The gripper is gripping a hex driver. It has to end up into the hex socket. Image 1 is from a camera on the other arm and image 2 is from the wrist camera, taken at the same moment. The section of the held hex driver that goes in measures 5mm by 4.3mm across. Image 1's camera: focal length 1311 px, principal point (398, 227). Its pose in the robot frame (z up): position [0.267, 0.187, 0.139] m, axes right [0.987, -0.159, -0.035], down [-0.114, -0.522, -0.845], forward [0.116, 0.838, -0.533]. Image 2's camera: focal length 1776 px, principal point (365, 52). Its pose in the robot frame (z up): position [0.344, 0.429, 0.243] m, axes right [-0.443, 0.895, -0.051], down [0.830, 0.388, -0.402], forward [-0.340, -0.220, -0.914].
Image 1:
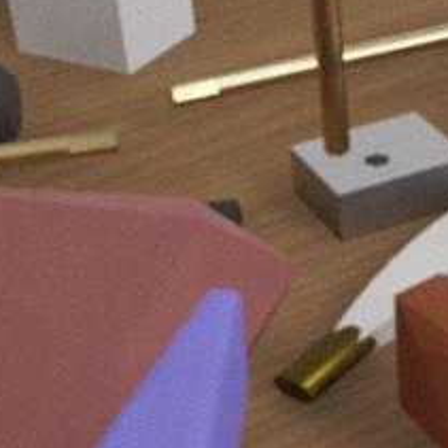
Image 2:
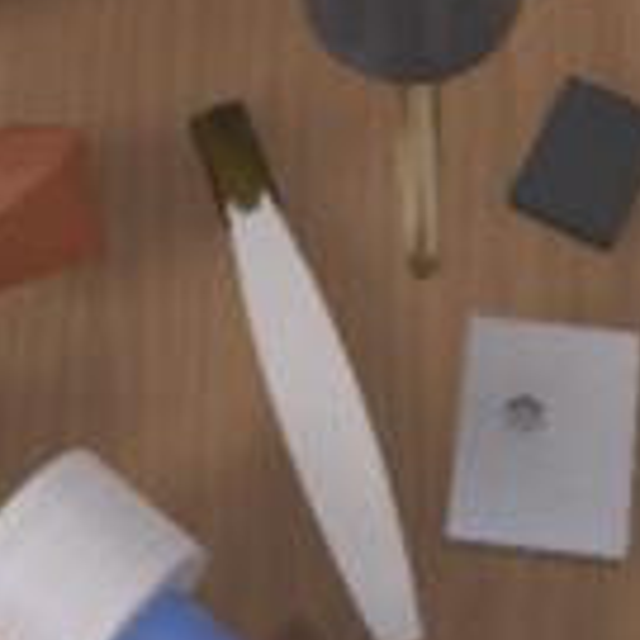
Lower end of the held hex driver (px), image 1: (337, 151)
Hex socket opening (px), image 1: (376, 160)
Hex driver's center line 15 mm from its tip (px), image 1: (331, 76)
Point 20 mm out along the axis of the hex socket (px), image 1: (372, 69)
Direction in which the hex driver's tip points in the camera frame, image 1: [0.05, 0.85, 0.53]
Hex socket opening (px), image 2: (524, 415)
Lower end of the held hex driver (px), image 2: (423, 263)
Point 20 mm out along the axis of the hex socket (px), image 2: (529, 379)
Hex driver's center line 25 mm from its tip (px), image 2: (420, 198)
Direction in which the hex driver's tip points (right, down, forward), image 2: [0.04, 0.41, 0.91]
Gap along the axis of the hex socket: 0.013 m
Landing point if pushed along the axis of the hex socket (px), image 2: (425, 292)
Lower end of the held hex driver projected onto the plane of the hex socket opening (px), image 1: (341, 213)

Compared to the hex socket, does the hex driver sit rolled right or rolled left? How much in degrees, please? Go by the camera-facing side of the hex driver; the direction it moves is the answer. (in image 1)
Unclear from this view: probably between 13° right and 42° right. A closer look or another angle would help.

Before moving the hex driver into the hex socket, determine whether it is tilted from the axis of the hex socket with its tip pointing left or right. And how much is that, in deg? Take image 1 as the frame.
1° right

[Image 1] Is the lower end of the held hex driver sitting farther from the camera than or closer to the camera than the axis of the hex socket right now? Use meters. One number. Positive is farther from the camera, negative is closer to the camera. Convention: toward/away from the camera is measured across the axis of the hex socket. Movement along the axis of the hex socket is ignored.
-0.020

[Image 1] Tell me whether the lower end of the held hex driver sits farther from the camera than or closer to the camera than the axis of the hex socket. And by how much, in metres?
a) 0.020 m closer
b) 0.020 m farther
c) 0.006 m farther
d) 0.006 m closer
a

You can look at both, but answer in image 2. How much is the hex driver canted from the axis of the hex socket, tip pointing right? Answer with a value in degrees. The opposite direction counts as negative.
0

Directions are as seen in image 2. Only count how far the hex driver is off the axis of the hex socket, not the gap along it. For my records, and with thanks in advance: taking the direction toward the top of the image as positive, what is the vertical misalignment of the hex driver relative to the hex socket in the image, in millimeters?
+17 mm

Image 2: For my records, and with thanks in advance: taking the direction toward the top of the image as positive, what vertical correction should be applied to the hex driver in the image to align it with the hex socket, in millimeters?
-17 mm
